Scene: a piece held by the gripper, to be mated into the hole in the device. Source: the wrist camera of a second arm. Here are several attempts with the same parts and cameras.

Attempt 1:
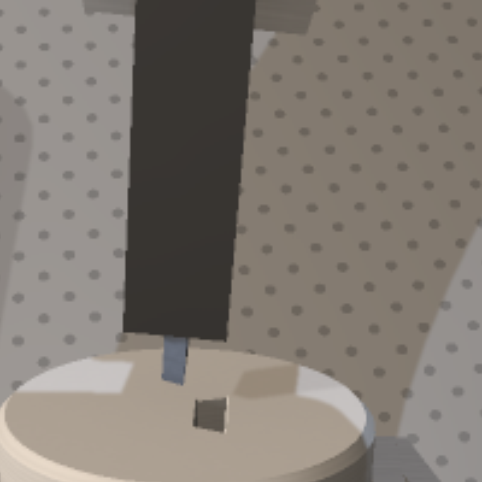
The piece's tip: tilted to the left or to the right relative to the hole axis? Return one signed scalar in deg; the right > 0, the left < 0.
-4

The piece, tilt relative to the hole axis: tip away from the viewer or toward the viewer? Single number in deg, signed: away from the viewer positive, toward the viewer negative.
+4

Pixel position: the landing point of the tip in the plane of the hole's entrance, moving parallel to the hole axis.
[175, 394]

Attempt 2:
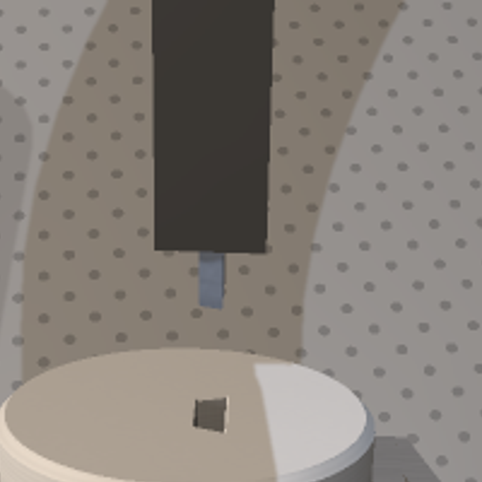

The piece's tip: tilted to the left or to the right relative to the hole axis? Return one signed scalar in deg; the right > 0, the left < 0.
0

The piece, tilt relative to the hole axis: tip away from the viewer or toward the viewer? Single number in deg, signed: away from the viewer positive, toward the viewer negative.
0

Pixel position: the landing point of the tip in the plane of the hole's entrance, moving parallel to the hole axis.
[210, 412]

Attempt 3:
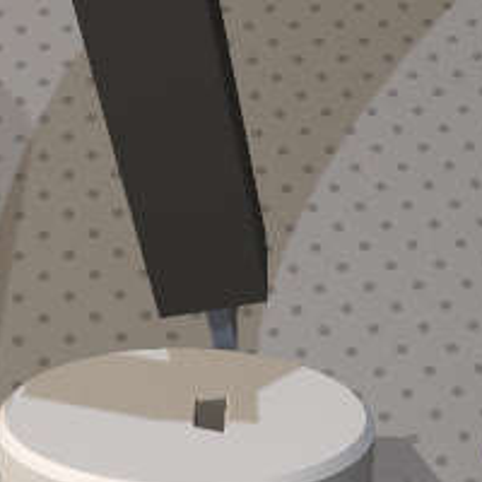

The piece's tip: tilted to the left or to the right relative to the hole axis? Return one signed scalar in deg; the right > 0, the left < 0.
+12

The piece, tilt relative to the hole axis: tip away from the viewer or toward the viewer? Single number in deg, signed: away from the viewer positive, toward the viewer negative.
+14

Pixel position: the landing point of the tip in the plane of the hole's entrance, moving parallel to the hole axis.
[225, 413]

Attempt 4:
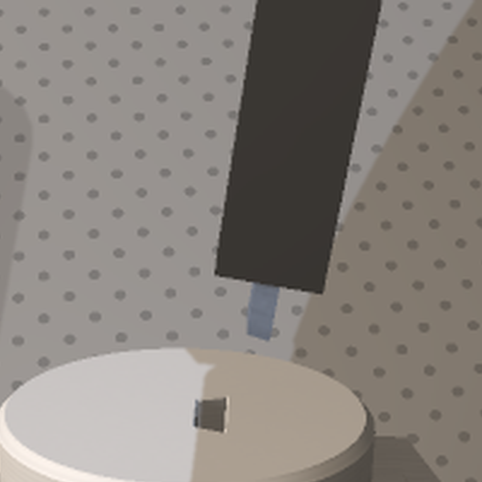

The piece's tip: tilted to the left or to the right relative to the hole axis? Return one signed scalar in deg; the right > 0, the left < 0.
-8

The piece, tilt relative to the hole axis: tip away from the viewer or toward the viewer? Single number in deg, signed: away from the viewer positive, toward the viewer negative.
0

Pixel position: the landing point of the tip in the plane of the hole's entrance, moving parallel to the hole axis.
[255, 414]

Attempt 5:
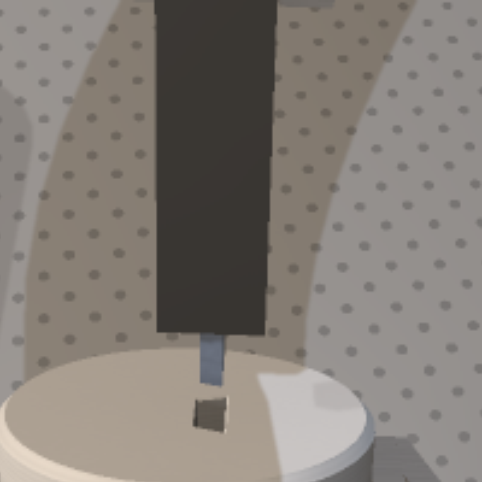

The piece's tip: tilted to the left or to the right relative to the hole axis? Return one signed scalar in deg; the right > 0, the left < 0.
0

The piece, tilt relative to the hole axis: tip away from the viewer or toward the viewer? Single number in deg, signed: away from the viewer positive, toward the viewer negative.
0

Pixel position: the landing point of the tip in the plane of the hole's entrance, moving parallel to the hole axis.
[211, 413]

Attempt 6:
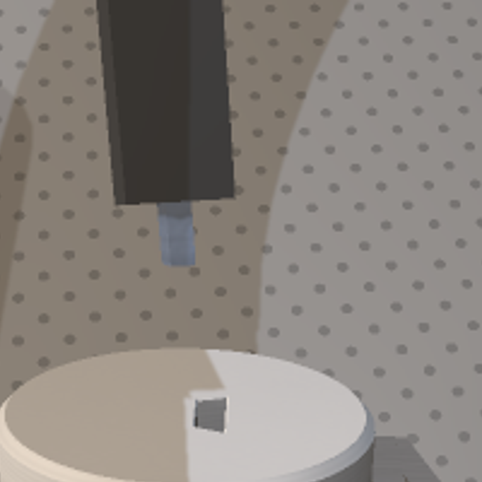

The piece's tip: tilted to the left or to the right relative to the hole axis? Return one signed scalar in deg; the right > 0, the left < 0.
+5

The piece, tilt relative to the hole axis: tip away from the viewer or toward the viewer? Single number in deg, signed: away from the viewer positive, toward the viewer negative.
-13

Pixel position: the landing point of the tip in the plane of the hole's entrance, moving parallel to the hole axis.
[178, 405]

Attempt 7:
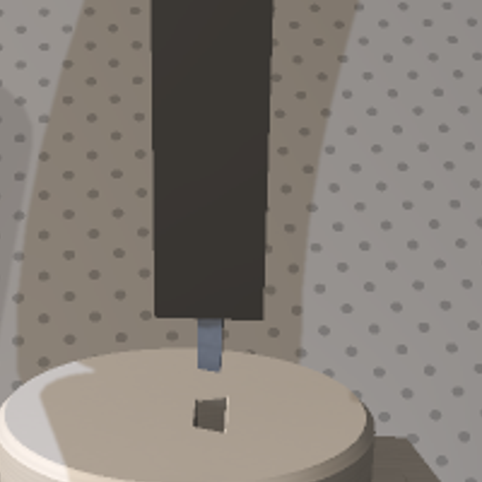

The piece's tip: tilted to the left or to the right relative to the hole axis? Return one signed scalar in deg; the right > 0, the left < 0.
0

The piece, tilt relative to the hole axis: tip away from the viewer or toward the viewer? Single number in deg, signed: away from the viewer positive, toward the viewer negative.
0

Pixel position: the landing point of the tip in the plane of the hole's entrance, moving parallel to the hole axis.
[210, 413]

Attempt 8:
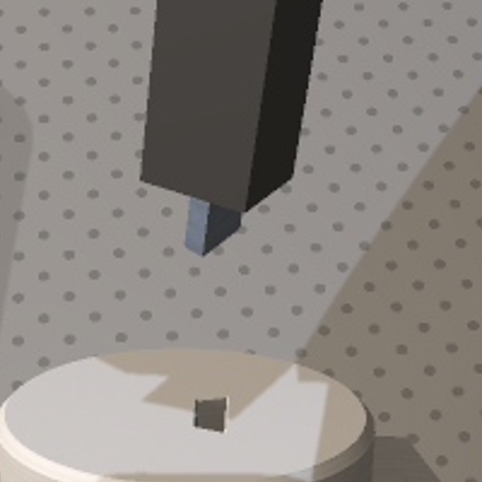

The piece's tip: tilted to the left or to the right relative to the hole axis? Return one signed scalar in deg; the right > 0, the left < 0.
-7

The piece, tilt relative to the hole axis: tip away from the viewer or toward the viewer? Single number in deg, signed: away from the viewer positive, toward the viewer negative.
+8

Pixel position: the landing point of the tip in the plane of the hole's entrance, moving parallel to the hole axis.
[208, 420]
